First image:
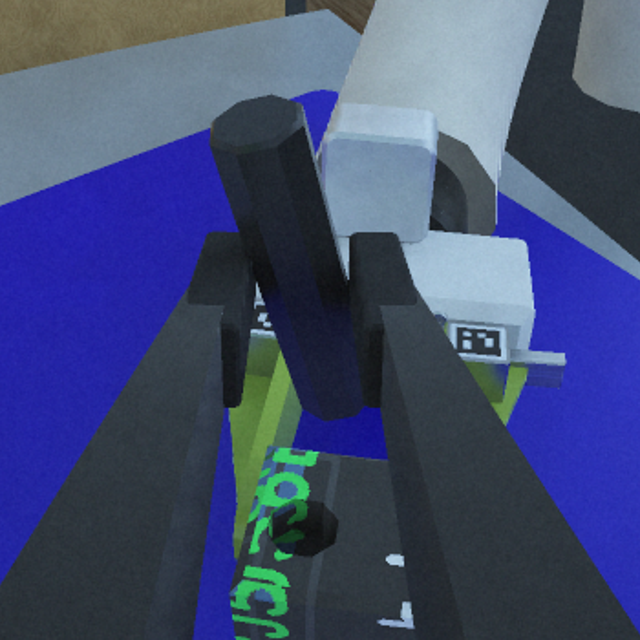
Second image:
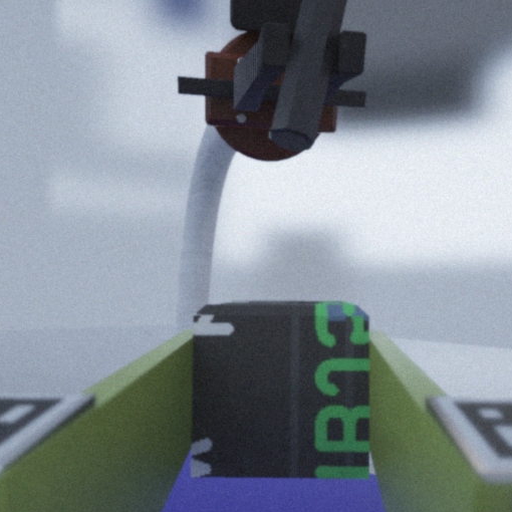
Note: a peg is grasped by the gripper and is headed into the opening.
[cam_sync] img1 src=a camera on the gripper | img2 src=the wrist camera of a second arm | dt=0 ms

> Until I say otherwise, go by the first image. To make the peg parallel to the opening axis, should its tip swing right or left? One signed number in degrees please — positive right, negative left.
-13

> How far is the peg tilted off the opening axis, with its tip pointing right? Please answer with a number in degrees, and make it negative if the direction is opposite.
13

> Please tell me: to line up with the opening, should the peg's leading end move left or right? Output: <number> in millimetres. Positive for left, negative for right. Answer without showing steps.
6.0

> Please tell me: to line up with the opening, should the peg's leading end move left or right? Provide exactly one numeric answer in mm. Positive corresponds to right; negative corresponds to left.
-6.0

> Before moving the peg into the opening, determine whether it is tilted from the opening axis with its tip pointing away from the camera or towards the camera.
Away

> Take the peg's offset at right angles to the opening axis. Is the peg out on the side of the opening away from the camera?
No

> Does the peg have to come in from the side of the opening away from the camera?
No
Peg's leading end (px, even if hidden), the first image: (338, 393)
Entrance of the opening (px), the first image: (302, 527)
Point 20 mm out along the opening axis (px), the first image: (302, 467)
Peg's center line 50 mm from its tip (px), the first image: (263, 149)
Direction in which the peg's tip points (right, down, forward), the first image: [0.19, 0.81, 0.56]
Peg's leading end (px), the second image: (291, 142)
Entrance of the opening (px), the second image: (313, 302)
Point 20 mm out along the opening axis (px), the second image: (313, 227)
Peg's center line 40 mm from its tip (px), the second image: (321, 11)
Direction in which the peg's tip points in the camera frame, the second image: [-0.22, 0.97, -0.13]
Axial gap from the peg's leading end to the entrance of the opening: 43.5 mm
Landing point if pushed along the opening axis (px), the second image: (290, 302)
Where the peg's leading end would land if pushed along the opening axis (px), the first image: (332, 537)

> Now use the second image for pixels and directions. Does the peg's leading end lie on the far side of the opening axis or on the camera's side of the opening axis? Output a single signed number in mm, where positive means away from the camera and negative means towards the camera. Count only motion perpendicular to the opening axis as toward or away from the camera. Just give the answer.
1.5
